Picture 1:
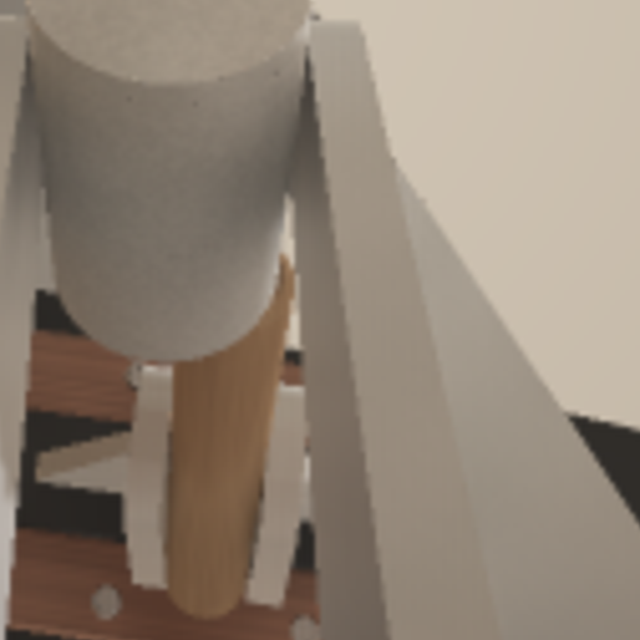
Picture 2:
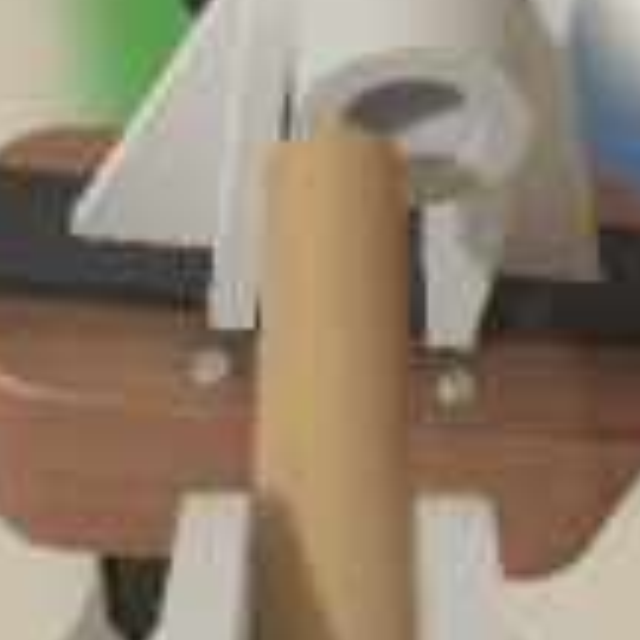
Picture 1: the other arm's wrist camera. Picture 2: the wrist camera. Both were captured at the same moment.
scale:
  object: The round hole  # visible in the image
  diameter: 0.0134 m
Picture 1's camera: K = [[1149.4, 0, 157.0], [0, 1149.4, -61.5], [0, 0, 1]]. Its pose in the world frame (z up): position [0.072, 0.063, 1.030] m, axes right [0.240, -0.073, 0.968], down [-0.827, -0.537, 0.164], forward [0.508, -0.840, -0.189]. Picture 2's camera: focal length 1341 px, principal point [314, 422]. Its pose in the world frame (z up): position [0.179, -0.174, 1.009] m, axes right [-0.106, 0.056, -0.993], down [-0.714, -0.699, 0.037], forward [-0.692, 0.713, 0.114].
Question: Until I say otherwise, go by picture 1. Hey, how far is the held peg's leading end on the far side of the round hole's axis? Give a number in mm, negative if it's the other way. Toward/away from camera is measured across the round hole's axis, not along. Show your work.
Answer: Picture 1: leading end at [237, 271], round hole at [165, 257]
Picture 2: leading end at [334, 160], round hole at [411, 133]
Let g be the gap along the axis, d the offset away from picture 1's camera, and s the offset to the right in picture 1
s ≈ 7.9 mm
In picture 1 it looks 1.4 mm out along the axis: 0.55 g - 0.83 d + 0.05 s = 1.4
In picture 2 it looks 2.2 mm out along the axis: 0.76 g - 0.65 d - 0.09 s = 2.2
Solving: g = 6.5 mm, d = 3.1 mm
Answer: 3.1
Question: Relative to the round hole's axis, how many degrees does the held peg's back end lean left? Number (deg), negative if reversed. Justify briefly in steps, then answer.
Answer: Leading end at [237, 271]
50 mm back along its center line: [215, 473]
If it were straight, that would be at [219, 473]
The difference has a component of 3.8 px left
At about 7.17 px/mm, that's 3.8 / 7.17 = 0.5 mm
Its back end leans asin(0.5 / 50) = 1° that way, so its leading end points right
Answer: 1
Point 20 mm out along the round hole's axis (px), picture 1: [163, 355]
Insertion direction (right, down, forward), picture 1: [0.00, -0.76, -0.66]
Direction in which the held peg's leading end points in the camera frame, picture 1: [0.01, -0.75, -0.66]
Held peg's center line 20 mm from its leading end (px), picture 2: [333, 336]
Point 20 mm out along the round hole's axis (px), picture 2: [414, 298]
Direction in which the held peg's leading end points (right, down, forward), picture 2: [0.01, -0.88, 0.48]
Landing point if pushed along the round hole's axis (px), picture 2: [334, 108]
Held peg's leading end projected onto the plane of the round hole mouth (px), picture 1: [240, 237]
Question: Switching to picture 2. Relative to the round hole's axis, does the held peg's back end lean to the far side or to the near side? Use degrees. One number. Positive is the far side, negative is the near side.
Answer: 0
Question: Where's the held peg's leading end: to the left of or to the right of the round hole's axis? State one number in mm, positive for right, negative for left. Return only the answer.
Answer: -7.5
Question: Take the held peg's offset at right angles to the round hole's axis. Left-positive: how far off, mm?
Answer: 7.5 mm
